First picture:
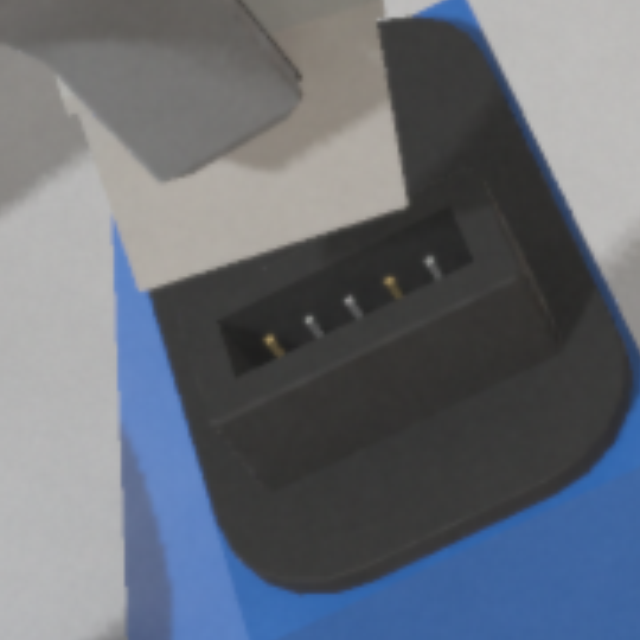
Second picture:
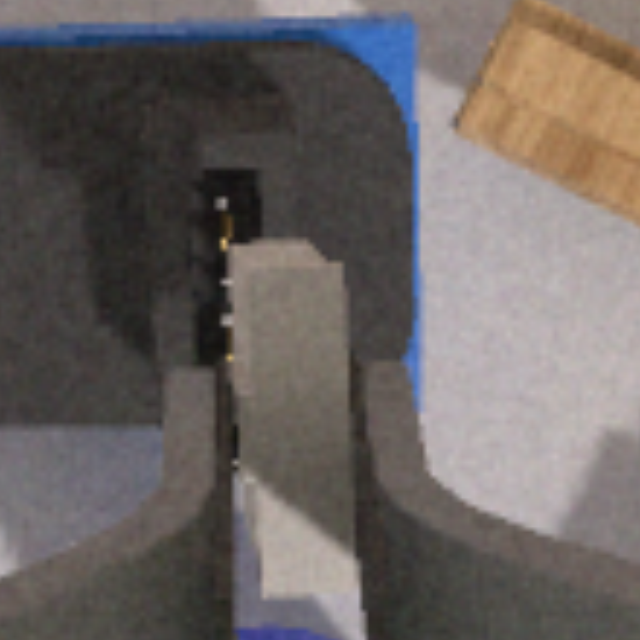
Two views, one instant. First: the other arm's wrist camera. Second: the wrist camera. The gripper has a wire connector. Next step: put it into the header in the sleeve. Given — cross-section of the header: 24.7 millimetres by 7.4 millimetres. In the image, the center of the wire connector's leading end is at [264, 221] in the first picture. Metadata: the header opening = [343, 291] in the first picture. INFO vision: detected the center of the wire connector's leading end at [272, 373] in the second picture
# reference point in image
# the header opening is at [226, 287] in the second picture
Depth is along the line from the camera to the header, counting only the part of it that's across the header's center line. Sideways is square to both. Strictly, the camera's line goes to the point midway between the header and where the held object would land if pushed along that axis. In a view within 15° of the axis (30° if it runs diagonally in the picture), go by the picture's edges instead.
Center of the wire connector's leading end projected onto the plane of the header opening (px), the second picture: [269, 301]
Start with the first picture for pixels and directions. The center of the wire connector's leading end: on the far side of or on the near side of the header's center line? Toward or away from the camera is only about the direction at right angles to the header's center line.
Near side
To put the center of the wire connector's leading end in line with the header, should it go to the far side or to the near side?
Far side
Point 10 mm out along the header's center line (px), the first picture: [303, 231]
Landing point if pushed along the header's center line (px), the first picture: [339, 331]
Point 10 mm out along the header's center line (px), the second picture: [225, 325]
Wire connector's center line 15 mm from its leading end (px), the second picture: [288, 405]
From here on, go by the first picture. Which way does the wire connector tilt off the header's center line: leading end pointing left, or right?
Left
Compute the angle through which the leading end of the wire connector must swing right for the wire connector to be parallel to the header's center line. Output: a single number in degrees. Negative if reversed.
12
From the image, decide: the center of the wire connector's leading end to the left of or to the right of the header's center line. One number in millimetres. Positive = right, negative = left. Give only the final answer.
-2.4
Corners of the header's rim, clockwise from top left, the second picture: [182, 170], [259, 167], [268, 399], [194, 401]
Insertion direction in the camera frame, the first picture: [0.36, 0.58, 0.73]
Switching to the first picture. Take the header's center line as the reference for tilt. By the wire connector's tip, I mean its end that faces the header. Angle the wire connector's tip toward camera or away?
toward
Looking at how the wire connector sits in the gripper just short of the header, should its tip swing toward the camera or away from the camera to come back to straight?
Its tip should swing 7° toward the camera.
